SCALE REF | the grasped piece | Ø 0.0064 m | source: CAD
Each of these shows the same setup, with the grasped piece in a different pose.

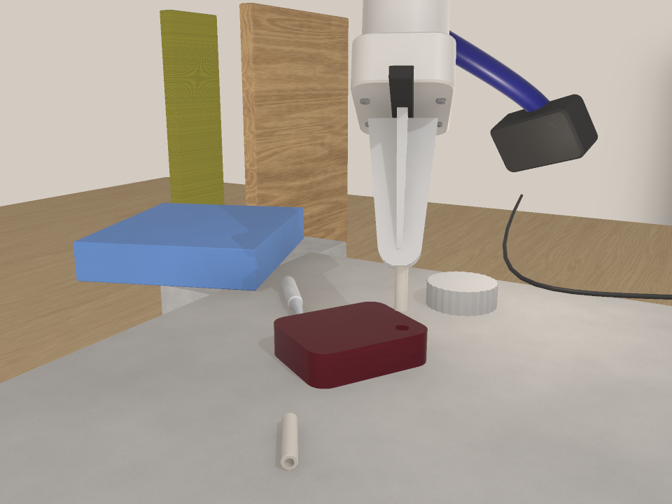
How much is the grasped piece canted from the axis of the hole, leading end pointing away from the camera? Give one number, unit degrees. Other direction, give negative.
0

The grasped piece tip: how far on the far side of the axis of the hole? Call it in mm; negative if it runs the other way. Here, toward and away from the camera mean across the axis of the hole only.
+4

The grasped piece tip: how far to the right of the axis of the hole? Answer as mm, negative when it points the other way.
-1
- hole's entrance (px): (402, 327)
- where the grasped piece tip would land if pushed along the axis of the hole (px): (400, 324)

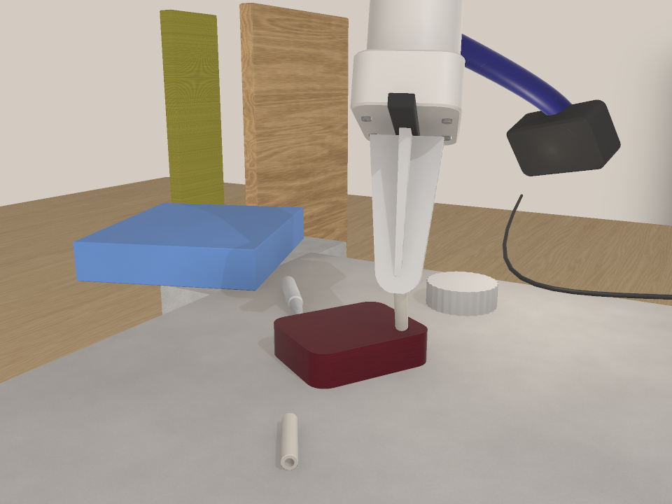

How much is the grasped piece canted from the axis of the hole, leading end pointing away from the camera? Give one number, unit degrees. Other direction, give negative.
+23

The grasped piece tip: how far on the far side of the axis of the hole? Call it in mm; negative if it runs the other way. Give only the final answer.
-2

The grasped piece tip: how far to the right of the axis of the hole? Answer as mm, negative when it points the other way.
0
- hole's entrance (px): (402, 327)
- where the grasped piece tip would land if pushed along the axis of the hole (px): (401, 329)

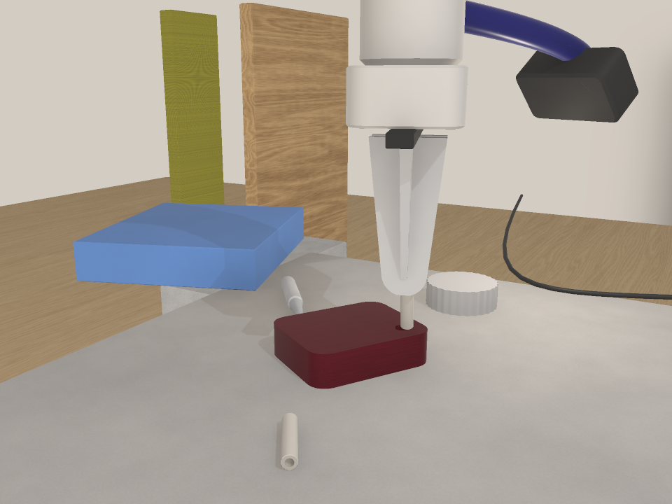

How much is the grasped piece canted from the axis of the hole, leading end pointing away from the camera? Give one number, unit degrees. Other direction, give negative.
+18

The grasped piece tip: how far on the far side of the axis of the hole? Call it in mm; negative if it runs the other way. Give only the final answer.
0

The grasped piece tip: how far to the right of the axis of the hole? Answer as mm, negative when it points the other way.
+2
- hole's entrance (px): (402, 327)
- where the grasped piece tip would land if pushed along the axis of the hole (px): (406, 327)

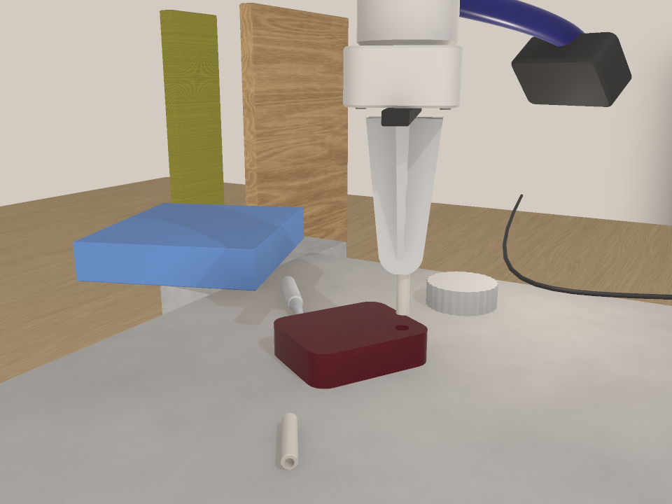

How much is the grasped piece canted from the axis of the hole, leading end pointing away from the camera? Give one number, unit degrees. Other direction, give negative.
0

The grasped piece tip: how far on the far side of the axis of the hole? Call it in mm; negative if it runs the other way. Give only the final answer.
0

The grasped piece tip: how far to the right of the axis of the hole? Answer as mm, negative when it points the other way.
0
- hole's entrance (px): (402, 327)
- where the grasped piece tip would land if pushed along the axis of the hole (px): (402, 327)

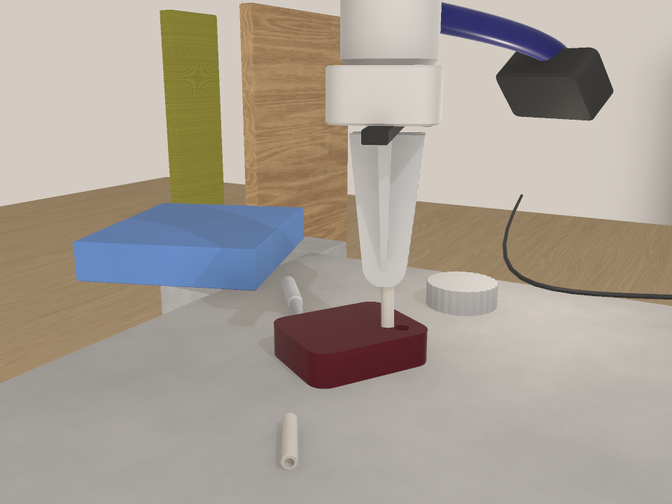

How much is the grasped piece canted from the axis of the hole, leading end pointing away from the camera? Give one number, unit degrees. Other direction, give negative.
-8

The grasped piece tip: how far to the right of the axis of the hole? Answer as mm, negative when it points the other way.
-7
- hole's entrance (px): (402, 327)
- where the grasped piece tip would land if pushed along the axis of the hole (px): (387, 327)

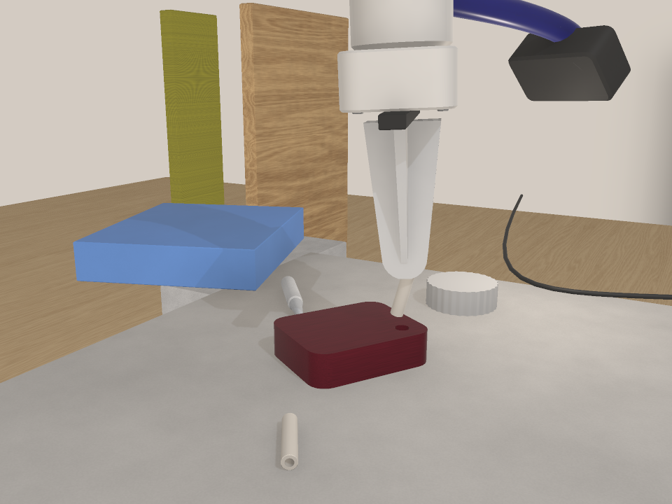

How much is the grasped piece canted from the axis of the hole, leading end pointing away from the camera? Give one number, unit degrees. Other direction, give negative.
+8

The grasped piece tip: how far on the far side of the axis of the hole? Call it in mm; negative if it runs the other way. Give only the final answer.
0

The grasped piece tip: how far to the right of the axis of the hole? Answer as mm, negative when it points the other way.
-3
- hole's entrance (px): (402, 327)
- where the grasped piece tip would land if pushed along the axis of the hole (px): (396, 327)

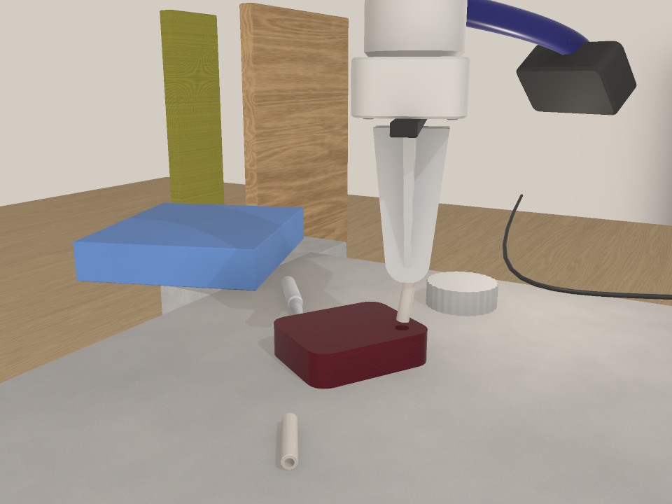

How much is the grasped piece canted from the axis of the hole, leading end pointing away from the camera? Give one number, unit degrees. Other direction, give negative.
+1

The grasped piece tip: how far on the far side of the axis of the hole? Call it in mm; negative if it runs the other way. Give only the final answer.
+1

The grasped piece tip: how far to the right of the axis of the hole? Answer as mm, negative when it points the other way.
0
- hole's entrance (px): (402, 327)
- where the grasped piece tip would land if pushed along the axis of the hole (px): (402, 326)

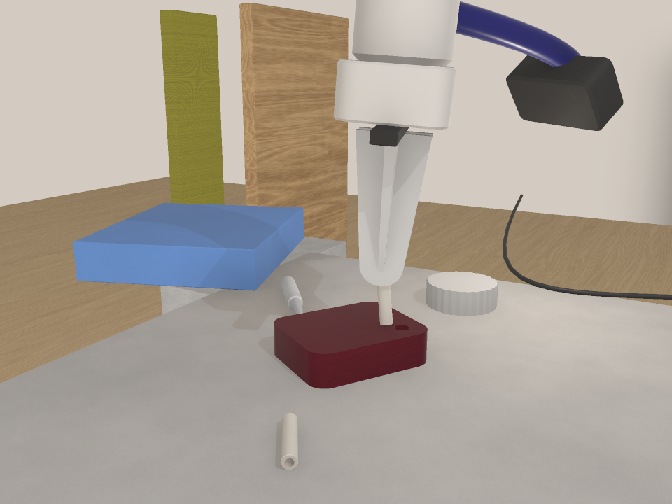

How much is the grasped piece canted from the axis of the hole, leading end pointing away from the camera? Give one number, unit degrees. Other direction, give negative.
-2

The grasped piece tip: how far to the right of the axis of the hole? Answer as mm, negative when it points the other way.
-8
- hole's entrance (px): (402, 327)
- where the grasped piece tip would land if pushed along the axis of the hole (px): (386, 327)
